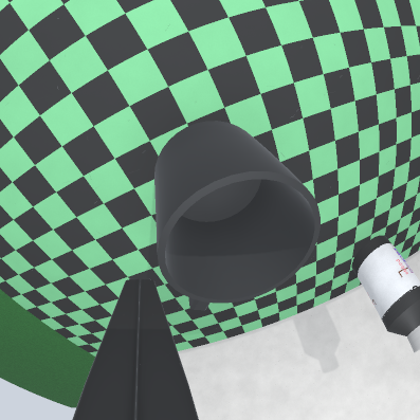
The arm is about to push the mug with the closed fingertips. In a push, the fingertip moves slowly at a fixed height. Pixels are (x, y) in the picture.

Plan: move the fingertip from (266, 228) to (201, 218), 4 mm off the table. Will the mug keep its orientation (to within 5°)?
No.

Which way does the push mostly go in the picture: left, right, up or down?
left
